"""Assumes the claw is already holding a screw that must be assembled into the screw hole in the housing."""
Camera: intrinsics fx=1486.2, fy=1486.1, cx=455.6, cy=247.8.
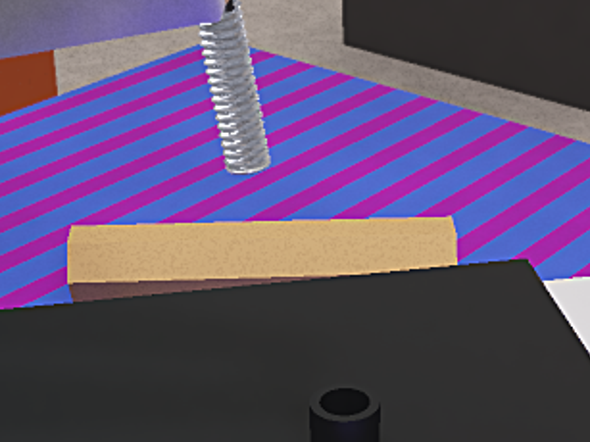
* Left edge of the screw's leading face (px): (226, 170)
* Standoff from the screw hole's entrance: 35 mm
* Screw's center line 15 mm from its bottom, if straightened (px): (244, 55)
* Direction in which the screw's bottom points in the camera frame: [0.12, 0.89, 0.43]
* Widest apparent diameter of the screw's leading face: 45 px
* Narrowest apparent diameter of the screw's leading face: 16 px
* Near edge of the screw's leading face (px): (248, 175)
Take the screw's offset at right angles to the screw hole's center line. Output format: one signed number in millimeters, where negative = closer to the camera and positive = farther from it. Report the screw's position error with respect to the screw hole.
3
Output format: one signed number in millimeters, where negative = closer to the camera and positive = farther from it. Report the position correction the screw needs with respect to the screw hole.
-3
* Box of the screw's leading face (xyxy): [226, 157, 270, 175]
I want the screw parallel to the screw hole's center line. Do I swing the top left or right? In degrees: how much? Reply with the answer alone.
Right, 8°
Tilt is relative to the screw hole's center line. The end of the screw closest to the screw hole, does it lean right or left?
It leans right.
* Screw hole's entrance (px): (344, 401)
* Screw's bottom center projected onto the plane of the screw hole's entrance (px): (257, 394)
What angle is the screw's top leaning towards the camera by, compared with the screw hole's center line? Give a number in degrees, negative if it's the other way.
-2
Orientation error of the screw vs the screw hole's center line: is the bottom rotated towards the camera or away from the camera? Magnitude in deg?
Towards, 2°
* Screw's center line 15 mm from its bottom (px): (227, 55)
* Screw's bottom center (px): (248, 166)
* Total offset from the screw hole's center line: 12 mm
